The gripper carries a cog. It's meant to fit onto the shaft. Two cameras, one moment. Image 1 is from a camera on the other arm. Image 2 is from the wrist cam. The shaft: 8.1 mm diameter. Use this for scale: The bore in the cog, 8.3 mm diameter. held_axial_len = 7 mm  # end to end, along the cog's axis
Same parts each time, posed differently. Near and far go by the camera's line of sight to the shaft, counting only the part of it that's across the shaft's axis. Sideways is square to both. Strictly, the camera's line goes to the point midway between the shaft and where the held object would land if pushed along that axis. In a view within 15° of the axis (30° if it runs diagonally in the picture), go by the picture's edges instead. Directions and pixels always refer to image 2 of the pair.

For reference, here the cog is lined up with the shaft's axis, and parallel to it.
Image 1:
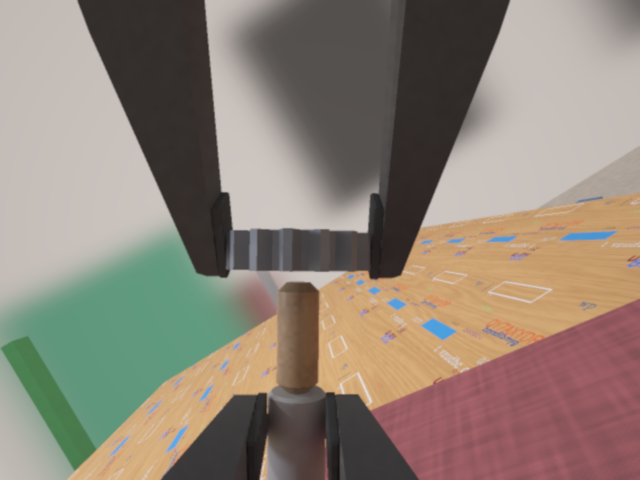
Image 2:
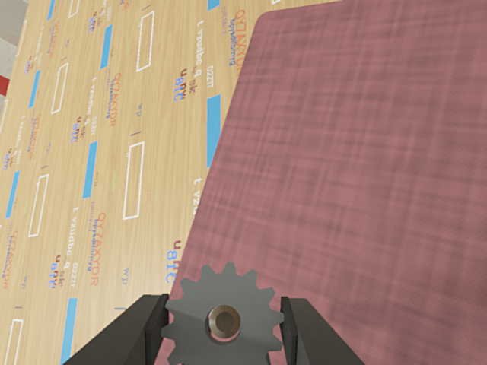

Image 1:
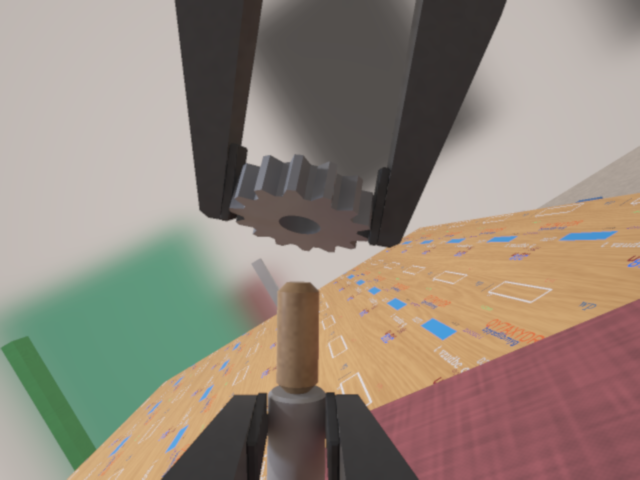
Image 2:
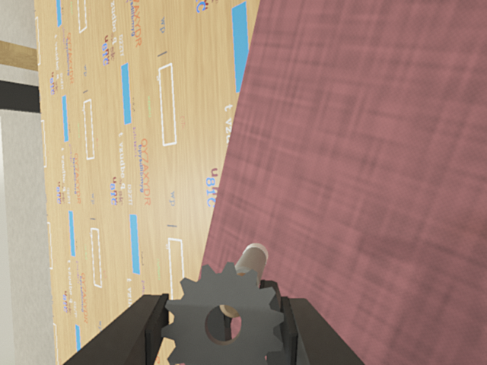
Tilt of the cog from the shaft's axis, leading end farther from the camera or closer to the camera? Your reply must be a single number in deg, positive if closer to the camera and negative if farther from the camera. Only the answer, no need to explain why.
-21
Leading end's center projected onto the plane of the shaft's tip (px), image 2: (232, 305)

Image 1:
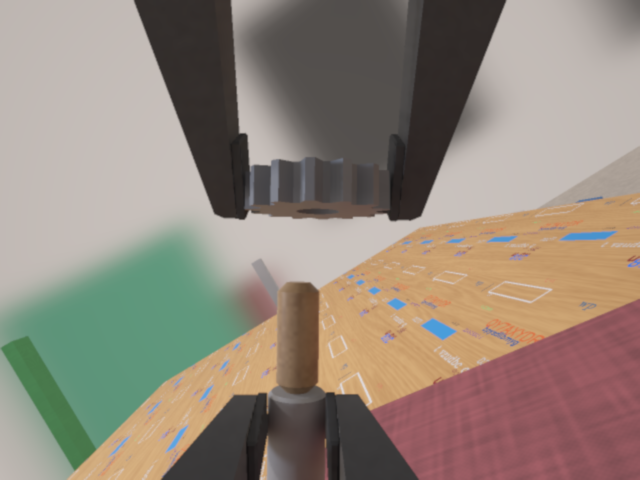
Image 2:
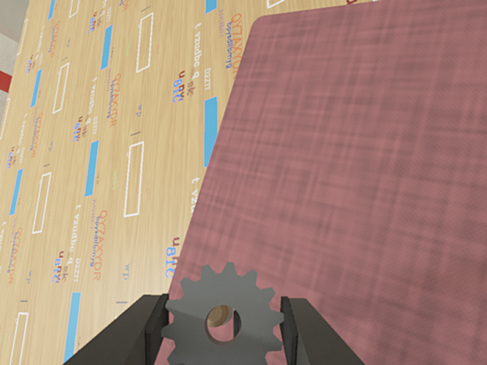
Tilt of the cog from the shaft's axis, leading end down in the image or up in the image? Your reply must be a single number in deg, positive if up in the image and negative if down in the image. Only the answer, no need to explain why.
-1
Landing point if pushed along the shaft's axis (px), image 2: (226, 318)

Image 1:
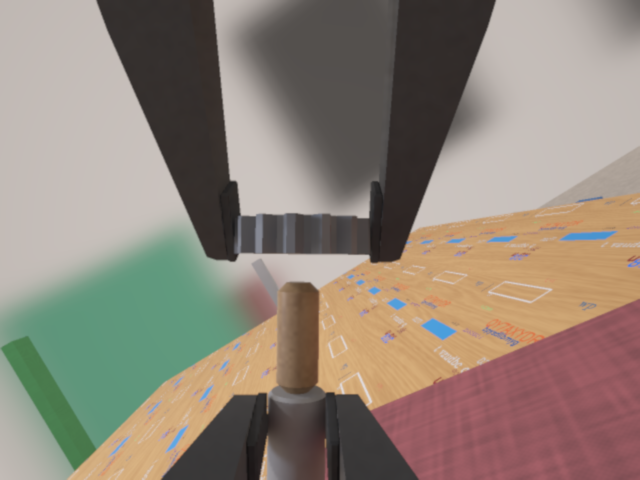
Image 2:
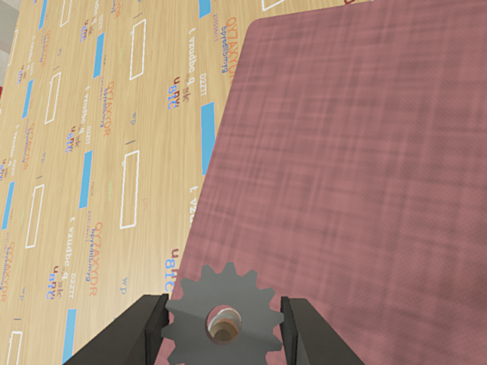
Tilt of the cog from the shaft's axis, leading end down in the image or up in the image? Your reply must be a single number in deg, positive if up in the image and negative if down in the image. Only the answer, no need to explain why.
0
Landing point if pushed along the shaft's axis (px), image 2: (225, 321)
